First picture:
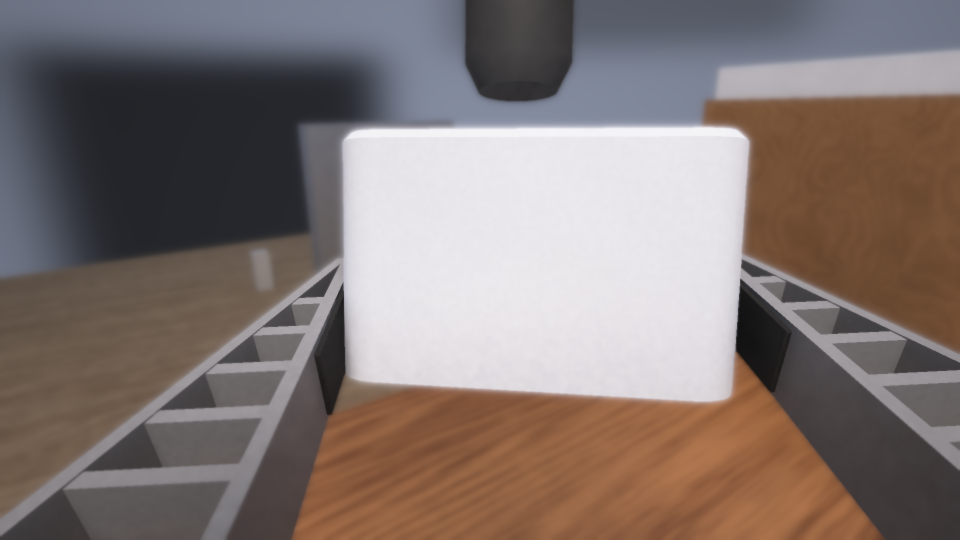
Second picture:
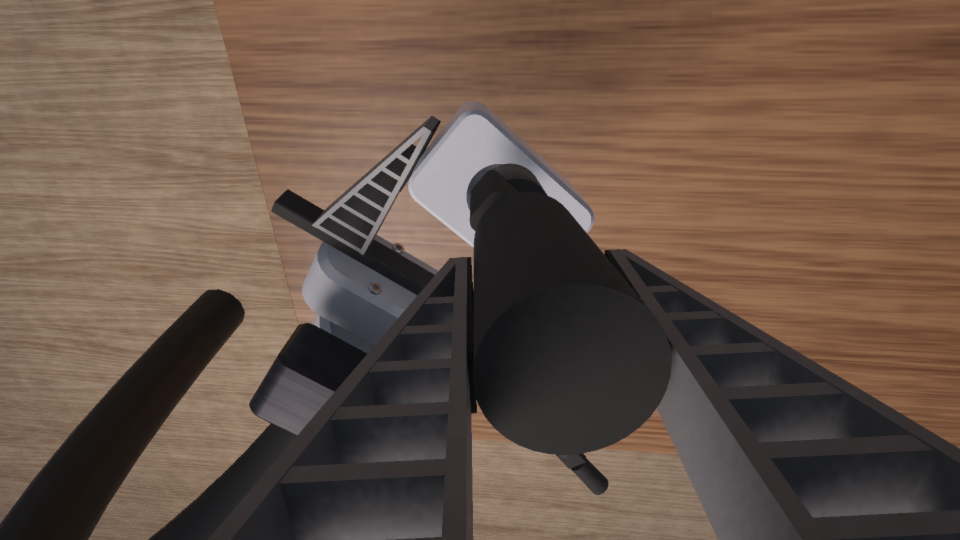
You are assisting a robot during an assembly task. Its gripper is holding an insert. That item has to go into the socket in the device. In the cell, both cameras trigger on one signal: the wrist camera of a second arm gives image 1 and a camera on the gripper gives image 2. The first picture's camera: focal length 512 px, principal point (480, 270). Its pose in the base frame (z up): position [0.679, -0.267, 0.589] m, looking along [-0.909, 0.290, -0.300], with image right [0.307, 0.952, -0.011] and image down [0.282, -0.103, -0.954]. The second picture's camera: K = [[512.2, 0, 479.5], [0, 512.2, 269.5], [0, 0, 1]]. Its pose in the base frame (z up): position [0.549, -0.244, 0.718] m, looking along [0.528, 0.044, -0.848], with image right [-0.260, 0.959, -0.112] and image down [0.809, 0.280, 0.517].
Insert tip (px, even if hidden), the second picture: (508, 191)
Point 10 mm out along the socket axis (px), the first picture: (523, 76)
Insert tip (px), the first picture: (517, 92)
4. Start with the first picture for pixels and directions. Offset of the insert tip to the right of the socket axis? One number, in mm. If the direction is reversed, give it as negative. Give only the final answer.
-0.7
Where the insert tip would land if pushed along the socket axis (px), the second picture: (505, 184)
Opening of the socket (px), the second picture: (499, 196)
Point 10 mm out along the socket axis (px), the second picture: (501, 206)
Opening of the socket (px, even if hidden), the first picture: (521, 146)
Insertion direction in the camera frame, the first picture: [-0.02, 0.99, 0.10]
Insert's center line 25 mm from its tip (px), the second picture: (516, 217)
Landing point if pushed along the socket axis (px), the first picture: (516, 149)
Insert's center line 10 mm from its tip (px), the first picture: (518, 24)
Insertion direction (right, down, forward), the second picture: [-0.02, -0.38, 0.92]
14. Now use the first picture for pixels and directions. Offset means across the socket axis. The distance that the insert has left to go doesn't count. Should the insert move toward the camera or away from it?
toward
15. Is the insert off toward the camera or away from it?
away
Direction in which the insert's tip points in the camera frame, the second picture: [-0.03, -0.37, 0.93]
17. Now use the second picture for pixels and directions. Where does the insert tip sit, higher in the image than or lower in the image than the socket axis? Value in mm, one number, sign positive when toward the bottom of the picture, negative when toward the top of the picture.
-3.6
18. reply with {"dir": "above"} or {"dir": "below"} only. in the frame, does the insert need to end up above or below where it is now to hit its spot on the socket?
{"dir": "below"}
